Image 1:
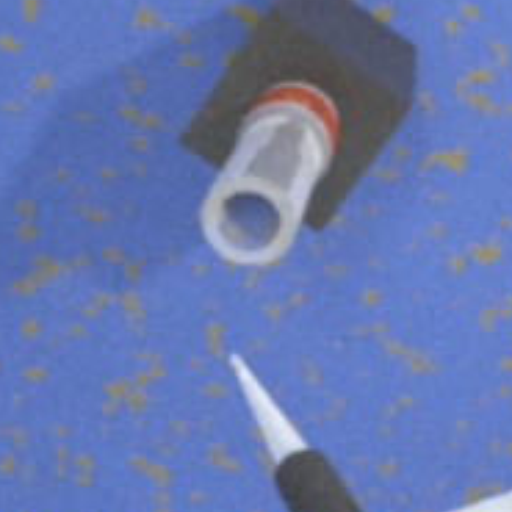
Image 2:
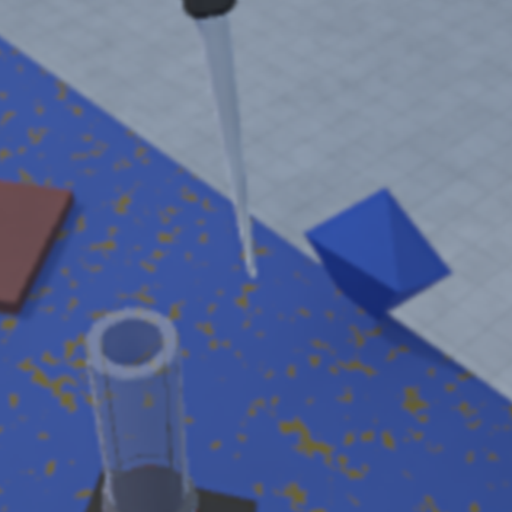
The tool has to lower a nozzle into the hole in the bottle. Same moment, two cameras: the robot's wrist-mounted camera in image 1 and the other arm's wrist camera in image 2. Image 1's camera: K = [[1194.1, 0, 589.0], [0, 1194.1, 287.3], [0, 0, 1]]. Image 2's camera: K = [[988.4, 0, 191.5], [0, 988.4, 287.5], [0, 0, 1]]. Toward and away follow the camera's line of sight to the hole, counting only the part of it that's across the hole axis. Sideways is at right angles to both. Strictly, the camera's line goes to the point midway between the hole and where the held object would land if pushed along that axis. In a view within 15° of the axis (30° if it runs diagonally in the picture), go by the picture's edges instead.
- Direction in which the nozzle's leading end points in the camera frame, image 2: [0.17, 0.88, 0.44]
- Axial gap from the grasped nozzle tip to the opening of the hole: 10.2 mm
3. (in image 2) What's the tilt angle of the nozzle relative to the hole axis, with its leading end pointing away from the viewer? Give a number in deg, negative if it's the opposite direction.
-20
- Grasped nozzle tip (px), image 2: (252, 276)
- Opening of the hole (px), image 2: (131, 341)
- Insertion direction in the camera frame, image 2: [0.03, 0.70, 0.72]
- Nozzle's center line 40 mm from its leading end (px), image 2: (215, 37)
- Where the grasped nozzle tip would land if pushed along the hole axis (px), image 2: (251, 317)
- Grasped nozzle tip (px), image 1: (234, 357)
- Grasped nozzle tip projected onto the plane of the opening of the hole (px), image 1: (243, 334)
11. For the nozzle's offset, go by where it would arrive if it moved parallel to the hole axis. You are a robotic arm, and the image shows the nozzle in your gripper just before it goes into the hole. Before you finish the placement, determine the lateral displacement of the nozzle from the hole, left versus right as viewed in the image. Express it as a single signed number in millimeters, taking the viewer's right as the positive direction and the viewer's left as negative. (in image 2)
+20.9 mm
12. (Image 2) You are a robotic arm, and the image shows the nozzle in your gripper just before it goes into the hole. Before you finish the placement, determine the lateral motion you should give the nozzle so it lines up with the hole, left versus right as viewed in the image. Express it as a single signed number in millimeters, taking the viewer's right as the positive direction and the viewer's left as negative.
-20.9 mm
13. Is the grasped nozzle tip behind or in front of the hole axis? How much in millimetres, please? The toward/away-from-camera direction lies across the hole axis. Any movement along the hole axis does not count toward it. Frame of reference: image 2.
Behind, 4.5 mm
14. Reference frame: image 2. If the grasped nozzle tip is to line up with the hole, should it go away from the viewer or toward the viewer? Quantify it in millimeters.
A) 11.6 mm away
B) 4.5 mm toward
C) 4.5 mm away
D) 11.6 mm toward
B
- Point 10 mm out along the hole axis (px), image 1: (239, 240)
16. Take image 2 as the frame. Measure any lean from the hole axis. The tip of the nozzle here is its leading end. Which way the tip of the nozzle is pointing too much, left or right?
It points too much to the right.
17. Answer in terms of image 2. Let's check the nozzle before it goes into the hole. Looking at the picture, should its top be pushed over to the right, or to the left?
Right
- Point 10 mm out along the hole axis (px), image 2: (127, 301)
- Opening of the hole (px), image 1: (248, 221)
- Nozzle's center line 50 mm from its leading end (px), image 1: (313, 492)
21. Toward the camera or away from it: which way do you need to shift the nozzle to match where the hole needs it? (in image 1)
Toward
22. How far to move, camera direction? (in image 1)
20.3 mm toward the camera.
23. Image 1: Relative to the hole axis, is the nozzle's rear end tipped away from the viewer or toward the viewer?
Toward
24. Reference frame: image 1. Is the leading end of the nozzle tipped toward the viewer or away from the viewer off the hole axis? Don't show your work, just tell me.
Away
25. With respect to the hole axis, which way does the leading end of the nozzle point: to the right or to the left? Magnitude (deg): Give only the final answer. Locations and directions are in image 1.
Left, 19°
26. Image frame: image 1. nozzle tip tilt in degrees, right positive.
-19
